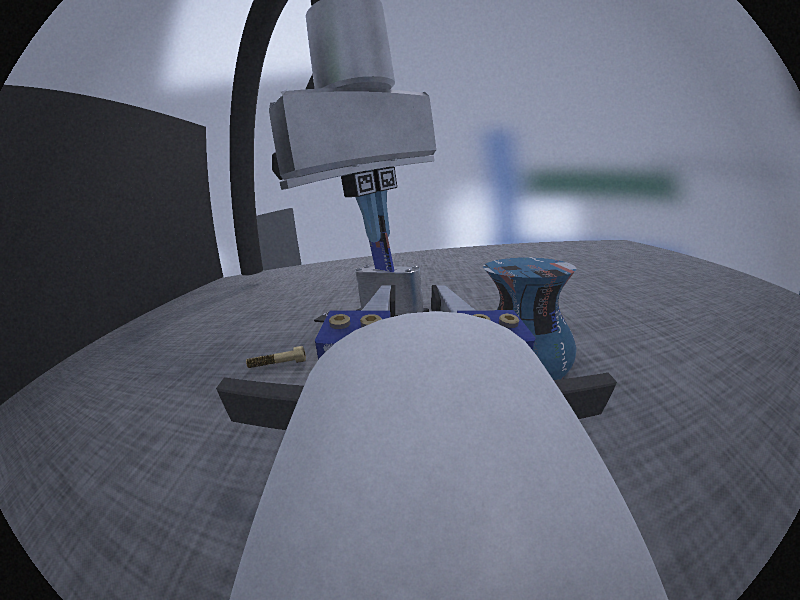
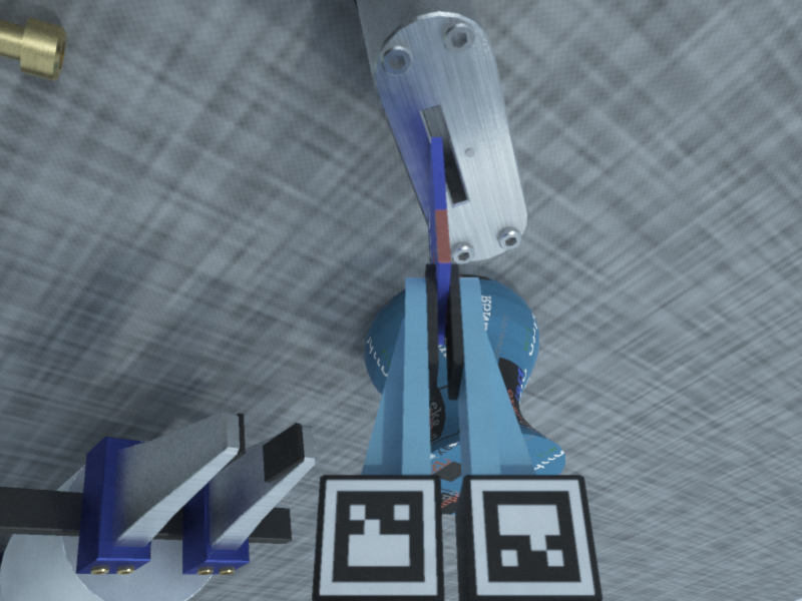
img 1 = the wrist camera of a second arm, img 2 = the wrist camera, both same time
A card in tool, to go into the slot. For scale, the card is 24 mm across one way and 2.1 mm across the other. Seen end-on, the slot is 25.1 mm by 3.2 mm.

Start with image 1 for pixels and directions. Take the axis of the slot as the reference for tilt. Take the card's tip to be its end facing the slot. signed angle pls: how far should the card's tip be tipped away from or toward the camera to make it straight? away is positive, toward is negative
-6.5°

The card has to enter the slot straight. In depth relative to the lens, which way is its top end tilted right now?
Toward the lens

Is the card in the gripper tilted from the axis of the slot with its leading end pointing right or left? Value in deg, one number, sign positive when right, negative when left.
4.6

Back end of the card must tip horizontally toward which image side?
Right

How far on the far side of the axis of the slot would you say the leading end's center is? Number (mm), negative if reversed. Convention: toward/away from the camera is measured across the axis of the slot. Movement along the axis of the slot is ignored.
-5.7

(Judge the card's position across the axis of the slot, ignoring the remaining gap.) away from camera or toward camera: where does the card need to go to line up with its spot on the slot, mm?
away from camera, 5.7 mm

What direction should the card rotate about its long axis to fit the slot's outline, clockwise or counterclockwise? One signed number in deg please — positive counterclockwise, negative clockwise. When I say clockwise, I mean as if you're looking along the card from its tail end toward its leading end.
16.4
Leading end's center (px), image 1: x=384, y=270
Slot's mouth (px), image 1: x=383, y=269
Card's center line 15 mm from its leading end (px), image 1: x=380, y=252
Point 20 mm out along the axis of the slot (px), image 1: x=380, y=246
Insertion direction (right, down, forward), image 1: [0.11, 0.95, 0.30]
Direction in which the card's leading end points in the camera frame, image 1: [0.18, 0.90, 0.41]
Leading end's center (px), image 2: x=434, y=183
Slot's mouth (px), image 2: x=446, y=160
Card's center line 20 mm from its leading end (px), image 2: x=438, y=256
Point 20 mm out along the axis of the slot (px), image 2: x=467, y=227
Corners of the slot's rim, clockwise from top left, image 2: x=422, y=112, x=438, y=107, x=467, y=201, x=453, y=206
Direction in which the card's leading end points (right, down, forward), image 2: [-0.01, -0.79, 0.62]
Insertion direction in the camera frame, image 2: [-0.14, -0.75, 0.65]
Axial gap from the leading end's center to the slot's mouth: 0.7 mm
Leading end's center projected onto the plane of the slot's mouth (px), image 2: x=433, y=181
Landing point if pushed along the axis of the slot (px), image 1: x=384, y=271

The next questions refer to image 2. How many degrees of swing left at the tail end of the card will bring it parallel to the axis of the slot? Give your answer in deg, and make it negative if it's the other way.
-7.9

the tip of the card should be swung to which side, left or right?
left

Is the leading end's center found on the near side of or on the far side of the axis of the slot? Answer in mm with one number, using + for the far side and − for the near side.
4.4

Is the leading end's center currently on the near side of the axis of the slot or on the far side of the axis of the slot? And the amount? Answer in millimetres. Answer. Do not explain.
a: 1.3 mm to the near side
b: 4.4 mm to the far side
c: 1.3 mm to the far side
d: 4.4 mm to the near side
b

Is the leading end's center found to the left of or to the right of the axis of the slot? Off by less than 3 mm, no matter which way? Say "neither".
Left

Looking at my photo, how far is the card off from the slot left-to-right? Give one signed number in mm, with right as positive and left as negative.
-3.7 mm
